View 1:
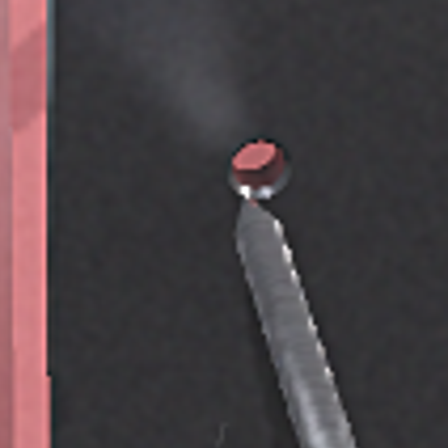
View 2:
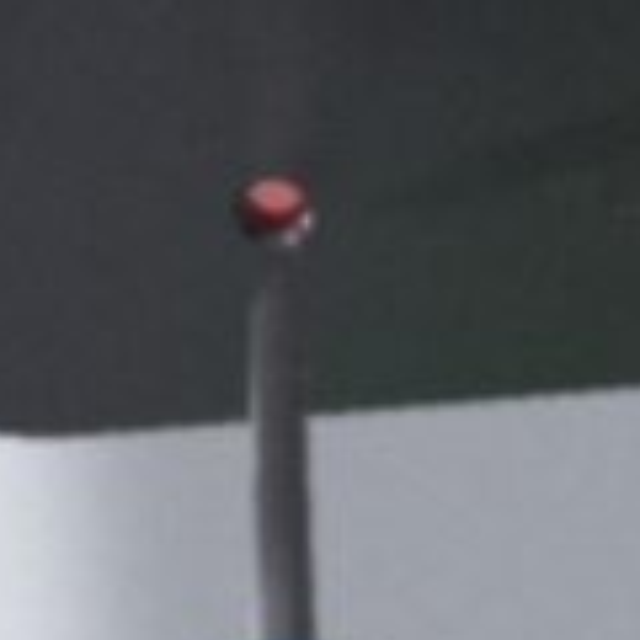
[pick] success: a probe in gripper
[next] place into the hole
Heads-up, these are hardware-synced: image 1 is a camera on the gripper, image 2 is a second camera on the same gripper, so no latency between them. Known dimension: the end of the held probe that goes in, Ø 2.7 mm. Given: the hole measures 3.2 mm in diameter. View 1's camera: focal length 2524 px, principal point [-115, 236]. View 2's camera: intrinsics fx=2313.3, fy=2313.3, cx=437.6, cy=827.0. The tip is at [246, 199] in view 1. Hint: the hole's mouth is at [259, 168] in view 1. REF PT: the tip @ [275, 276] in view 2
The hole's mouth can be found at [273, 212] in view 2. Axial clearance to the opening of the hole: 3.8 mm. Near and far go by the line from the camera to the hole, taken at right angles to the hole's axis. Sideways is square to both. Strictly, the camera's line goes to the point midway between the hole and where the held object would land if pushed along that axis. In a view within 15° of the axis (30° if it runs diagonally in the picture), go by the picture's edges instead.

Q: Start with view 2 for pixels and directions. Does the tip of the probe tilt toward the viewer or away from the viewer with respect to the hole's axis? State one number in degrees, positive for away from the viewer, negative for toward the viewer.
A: 0

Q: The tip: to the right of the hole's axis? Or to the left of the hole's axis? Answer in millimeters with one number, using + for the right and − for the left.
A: 0.5

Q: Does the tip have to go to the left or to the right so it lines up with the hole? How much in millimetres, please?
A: left, 0.5 mm

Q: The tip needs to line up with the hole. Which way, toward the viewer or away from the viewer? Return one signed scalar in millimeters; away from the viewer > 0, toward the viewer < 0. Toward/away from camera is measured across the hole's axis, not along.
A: -1.5

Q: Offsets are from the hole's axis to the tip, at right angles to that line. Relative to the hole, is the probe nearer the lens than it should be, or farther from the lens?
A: Farther

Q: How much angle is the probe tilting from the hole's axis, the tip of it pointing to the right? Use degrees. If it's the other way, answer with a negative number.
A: -4

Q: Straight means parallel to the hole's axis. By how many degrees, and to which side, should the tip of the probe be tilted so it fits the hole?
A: 4° to the right
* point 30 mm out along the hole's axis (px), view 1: [371, 421]
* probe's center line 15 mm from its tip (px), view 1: [290, 334]
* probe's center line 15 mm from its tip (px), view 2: [280, 444]
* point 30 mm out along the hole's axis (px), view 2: [236, 560]
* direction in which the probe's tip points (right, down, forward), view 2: [-0.06, -0.70, 0.71]
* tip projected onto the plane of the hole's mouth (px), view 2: [279, 238]
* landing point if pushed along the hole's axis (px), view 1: [235, 171]
